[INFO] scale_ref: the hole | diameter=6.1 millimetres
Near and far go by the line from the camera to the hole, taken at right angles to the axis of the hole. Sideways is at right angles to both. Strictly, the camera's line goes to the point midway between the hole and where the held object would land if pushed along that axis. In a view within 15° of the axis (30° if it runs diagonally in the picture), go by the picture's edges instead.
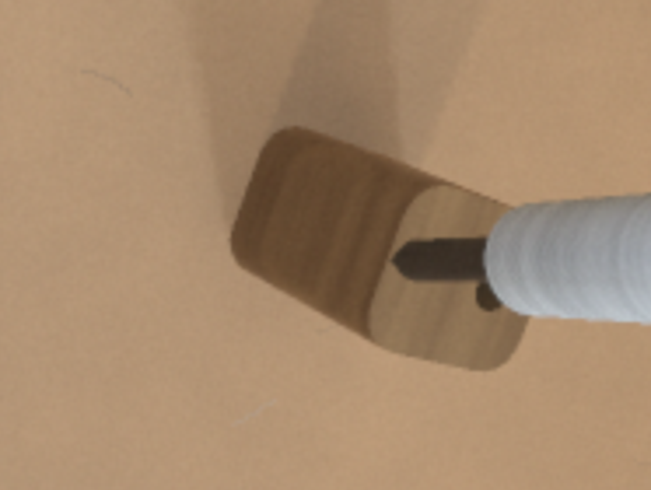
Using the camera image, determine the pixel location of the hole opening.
(493, 291)
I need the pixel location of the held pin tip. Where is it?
(393, 260)
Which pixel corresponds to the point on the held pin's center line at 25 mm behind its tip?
(476, 259)
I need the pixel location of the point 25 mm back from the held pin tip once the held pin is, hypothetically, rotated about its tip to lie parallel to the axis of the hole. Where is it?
(513, 319)
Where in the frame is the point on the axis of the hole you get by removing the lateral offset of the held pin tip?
(522, 304)
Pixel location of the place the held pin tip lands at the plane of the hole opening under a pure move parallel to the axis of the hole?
(364, 246)
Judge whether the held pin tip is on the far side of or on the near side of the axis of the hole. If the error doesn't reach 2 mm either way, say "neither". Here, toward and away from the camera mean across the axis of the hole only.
near side
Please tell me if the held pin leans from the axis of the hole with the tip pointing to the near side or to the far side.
far side
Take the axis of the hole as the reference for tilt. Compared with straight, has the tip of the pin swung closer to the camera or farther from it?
farther
